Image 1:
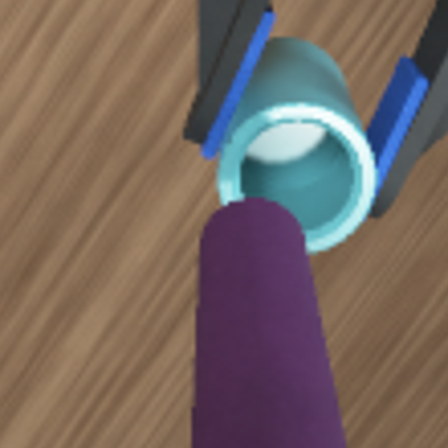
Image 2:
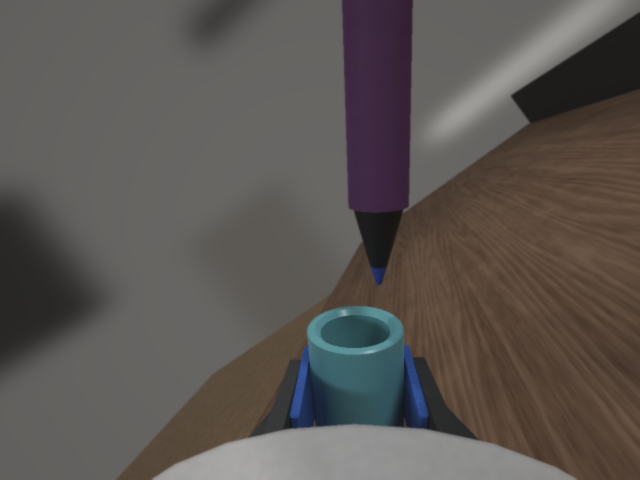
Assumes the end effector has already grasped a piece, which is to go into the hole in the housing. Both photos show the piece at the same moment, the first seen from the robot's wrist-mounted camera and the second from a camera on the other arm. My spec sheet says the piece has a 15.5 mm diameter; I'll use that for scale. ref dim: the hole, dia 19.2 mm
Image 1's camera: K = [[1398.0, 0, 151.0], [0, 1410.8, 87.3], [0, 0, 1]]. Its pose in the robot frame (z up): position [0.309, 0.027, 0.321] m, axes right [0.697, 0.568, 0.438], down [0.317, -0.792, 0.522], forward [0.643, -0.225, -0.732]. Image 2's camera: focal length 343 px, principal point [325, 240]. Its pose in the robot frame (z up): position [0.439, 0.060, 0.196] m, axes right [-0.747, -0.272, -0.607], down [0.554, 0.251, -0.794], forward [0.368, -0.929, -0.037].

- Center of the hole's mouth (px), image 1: [297, 180]
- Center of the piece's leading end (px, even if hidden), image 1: [249, 205]
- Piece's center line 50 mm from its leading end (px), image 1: [258, 320]
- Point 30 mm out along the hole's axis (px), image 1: [308, 244]
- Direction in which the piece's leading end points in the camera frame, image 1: [0.05, -0.20, 0.98]
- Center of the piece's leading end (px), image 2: [378, 283]
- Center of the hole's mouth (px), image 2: [354, 326]
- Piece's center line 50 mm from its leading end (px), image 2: [377, 89]
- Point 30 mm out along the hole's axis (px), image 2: [349, 219]
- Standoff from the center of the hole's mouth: 10.6 mm
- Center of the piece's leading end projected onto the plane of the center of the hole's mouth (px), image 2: [379, 318]
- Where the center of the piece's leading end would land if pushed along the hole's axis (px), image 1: [247, 184]
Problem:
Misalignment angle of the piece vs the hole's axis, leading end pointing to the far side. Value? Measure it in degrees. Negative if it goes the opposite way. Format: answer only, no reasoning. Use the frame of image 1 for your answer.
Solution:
2.4
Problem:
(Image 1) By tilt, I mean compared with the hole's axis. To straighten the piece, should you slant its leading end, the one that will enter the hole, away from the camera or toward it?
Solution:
toward
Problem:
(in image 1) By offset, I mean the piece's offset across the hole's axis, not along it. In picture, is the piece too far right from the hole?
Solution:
No
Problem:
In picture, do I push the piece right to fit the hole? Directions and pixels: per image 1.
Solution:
Yes
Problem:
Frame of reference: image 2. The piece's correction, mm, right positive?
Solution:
-7.1 mm
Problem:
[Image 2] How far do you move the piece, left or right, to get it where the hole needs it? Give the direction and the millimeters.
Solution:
7.1 mm left
